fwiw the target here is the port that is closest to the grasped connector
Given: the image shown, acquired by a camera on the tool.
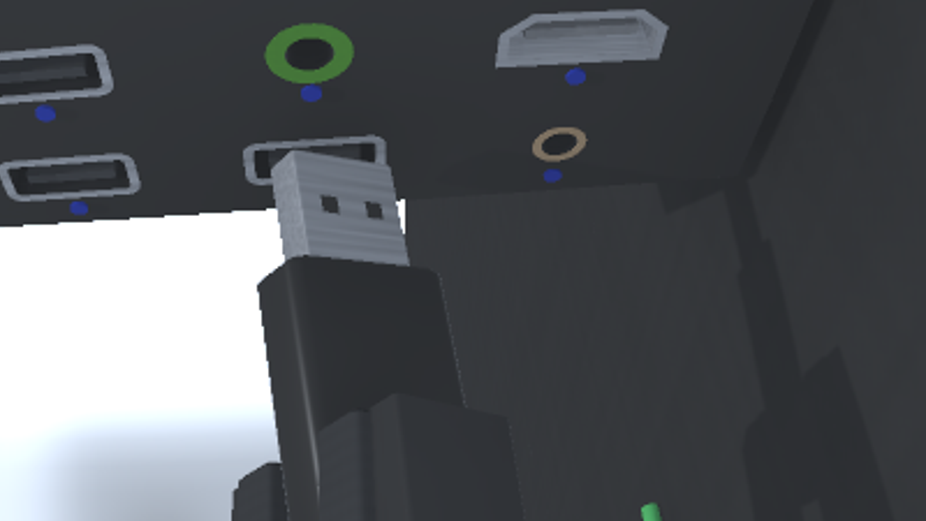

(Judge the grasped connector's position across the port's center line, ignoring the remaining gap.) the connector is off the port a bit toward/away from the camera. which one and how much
toward, 2 mm

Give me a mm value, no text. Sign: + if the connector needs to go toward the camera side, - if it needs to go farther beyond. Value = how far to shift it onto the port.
-2

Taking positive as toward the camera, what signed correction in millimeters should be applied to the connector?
-2 mm

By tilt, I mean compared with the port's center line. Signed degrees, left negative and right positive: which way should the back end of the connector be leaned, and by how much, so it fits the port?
-4°

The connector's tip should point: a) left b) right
b

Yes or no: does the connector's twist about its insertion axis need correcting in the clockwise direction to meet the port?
No

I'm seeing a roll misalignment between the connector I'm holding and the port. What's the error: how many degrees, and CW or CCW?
33° CW

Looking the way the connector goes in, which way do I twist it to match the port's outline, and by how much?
Counterclockwise, 33°

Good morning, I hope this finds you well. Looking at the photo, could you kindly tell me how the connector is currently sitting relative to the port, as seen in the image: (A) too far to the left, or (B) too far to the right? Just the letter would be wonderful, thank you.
B

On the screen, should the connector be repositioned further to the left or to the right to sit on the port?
It should be repositioned further to the left.

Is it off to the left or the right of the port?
right

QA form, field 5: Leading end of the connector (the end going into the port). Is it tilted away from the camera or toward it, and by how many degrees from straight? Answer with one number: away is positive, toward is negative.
-10°

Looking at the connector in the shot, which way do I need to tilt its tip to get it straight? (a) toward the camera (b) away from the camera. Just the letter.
b

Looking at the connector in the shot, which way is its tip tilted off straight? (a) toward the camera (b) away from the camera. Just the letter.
a
